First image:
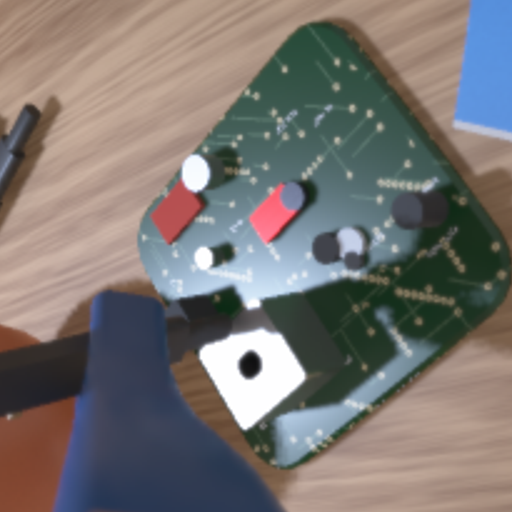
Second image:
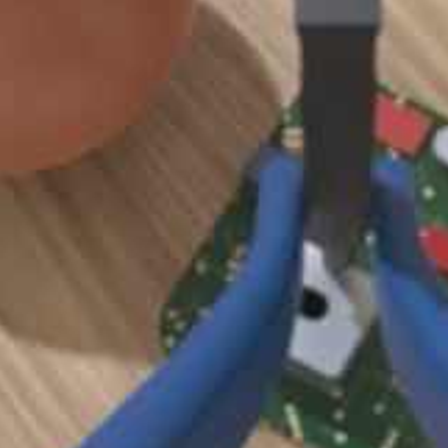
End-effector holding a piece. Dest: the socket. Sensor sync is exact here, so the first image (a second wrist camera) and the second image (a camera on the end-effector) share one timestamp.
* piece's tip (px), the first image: x=224, y=326
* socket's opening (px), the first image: x=249, y=365
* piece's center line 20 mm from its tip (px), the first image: x=129, y=351
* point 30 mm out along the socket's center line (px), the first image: x=107, y=403
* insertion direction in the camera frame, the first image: [0.73, -0.12, 0.67]
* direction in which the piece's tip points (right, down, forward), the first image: [0.75, -0.15, 0.65]
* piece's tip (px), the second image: x=338, y=258
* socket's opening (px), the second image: x=309, y=303
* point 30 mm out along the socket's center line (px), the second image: x=314, y=233
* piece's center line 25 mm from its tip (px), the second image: x=338, y=192
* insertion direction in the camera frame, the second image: [-0.04, 0.41, 0.91]
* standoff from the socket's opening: 1 mm
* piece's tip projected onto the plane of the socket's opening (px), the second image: x=337, y=260
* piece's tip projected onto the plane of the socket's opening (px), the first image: x=228, y=325
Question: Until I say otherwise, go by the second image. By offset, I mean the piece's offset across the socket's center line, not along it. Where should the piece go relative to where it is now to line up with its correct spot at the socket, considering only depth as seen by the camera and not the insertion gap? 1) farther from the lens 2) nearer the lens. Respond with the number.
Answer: 2
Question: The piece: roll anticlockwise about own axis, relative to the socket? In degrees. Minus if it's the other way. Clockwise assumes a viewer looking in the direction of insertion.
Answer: 29
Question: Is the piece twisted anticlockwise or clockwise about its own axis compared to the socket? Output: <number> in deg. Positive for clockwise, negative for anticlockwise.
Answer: -29
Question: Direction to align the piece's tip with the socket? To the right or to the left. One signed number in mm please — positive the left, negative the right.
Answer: 3
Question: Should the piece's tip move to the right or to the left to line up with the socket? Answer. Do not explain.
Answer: left
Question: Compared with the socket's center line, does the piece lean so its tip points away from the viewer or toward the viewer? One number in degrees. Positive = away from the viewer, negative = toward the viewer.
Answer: 0
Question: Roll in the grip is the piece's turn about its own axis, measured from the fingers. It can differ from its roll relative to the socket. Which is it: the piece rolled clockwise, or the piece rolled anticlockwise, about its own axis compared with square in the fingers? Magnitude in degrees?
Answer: 0 degrees
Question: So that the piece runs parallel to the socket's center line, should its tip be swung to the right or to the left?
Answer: left
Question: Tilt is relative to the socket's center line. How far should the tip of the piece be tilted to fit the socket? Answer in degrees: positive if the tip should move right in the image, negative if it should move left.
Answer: -3°
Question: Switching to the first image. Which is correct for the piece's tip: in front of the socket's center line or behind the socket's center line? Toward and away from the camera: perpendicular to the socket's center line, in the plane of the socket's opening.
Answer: behind
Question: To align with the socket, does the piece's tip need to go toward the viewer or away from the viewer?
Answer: toward
